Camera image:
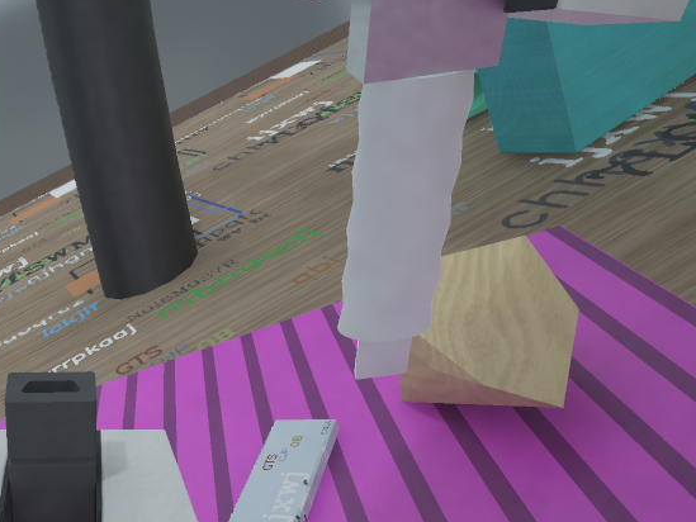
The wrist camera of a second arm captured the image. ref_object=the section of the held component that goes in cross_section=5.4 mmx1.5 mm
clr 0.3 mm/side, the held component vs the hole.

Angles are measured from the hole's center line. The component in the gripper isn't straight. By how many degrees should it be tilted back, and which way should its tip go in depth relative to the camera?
9°, tip toward the camera

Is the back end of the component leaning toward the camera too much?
Yes

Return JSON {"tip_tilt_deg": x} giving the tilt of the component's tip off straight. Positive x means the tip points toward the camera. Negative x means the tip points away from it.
{"tip_tilt_deg": -9}

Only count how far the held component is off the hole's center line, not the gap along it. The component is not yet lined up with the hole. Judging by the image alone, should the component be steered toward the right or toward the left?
Toward the left

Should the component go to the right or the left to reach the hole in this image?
The left

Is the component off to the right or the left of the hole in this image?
The right

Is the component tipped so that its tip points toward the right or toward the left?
Its tip points toward the right.

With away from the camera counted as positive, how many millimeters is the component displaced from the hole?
7.4 mm
